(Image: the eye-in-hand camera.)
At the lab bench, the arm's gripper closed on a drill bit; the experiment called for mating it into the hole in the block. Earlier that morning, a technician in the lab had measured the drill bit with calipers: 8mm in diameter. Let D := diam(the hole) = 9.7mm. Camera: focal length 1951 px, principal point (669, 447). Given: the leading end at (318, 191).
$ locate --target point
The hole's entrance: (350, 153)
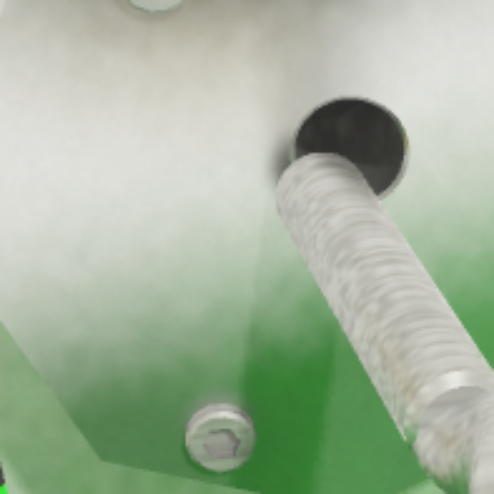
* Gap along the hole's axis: 2 mm
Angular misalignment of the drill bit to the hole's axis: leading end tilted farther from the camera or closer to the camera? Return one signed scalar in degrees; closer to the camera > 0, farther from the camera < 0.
+4
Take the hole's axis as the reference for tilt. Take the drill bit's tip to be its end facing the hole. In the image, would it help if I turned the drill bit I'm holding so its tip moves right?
Yes
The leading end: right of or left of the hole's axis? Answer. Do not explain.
Left
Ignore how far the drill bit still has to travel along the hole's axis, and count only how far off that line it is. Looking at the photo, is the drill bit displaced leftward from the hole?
Yes
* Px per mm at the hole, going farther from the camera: 10.8
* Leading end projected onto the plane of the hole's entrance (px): (316, 183)
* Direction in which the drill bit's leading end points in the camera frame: [-0.38, -0.49, 0.79]
